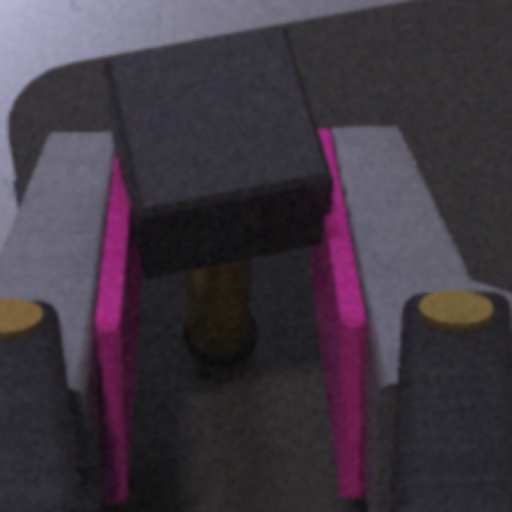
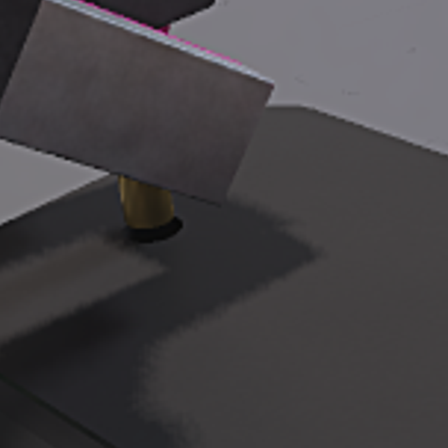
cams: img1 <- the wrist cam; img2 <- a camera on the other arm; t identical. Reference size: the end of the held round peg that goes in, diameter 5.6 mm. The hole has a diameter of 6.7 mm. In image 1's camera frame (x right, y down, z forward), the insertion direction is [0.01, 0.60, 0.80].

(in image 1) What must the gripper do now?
It's lined up and straight, so slide it straight in.
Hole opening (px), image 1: (220,334)
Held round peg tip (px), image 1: (219,328)
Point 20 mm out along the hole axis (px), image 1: (218,217)
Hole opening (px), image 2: (152,228)
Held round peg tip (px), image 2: (149,216)
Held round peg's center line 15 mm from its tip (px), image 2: (130,91)
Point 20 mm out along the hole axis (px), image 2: (127,59)
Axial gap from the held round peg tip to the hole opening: 1 mm
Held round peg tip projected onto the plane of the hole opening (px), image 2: (150,228)
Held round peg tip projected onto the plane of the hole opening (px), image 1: (219,335)
